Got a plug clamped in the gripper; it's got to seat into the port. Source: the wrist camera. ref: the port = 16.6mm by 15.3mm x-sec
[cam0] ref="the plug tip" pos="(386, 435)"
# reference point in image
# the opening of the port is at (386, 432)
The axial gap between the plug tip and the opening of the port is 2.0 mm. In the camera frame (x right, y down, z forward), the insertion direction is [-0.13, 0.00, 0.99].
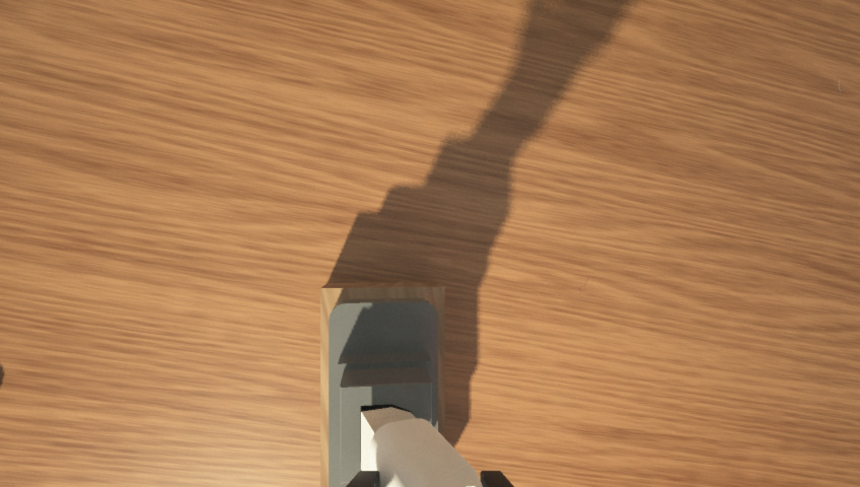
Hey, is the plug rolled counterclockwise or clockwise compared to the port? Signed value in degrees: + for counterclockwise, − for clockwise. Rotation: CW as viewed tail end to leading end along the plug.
0
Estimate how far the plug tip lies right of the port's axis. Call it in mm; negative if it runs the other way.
-0.1
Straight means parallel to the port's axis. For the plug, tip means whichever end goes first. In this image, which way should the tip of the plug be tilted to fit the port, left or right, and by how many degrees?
Right, 15 degrees
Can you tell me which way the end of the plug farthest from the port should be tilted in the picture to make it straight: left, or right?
Left
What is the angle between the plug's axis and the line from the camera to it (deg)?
29°
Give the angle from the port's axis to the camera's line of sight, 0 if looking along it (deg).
24°
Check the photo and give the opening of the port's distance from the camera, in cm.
13.8 cm
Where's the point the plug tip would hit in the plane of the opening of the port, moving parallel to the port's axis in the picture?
(386, 432)
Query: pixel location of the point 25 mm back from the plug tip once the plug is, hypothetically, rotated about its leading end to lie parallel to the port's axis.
(389, 483)
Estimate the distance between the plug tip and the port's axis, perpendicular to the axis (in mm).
0.1 mm
